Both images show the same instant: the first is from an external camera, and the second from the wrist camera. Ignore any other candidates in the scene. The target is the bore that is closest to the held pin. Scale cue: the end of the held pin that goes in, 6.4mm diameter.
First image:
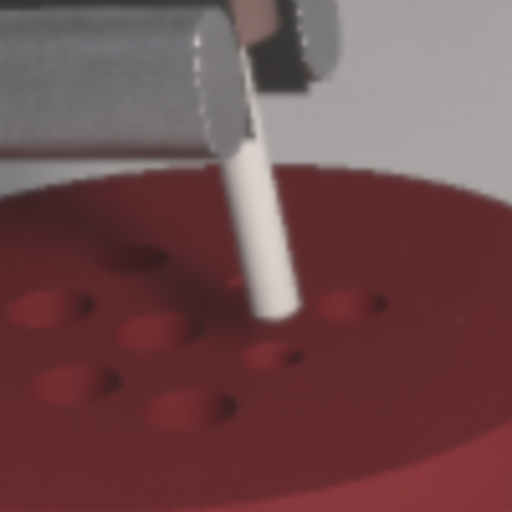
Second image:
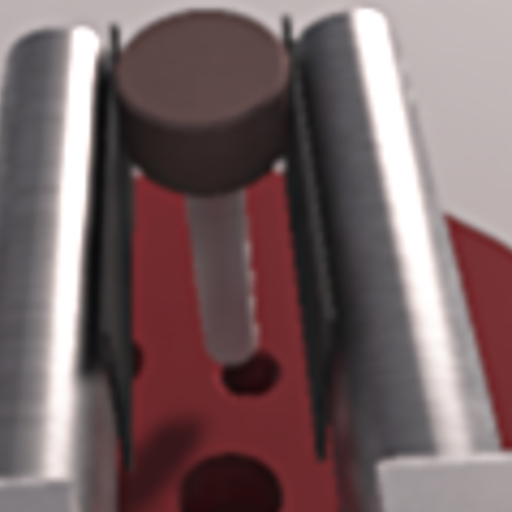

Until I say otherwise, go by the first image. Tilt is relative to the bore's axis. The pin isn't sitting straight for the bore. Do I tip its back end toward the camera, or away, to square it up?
Toward

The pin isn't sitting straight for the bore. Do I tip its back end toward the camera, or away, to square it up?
Toward

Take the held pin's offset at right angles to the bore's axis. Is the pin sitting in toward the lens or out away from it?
out

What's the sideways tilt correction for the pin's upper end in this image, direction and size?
Right, 7°
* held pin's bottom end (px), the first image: (276, 313)
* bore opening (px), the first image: (272, 356)
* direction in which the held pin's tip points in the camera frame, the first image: [0.18, 0.96, 0.22]
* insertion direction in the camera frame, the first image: [0.04, 0.95, 0.32]
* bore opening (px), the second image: (247, 372)
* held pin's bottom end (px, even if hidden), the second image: (230, 344)
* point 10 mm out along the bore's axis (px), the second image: (246, 318)
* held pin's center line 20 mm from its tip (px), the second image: (220, 248)
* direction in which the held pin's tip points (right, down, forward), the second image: [0.08, 0.67, 0.74]
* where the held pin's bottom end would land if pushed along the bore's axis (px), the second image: (232, 372)
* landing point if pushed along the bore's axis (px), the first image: (279, 350)
